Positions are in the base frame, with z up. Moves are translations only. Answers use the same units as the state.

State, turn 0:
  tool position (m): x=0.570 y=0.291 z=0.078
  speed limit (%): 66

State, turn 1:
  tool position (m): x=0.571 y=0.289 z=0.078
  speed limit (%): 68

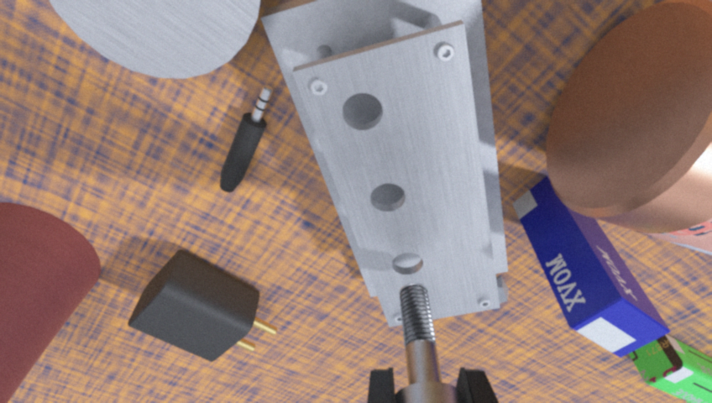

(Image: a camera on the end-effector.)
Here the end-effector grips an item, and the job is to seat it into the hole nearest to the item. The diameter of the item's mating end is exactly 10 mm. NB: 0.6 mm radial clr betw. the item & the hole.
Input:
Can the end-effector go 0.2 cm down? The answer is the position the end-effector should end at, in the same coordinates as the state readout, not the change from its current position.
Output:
x=0.571 y=0.289 z=0.076
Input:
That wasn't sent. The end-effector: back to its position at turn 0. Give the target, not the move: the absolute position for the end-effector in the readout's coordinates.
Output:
x=0.570 y=0.291 z=0.078
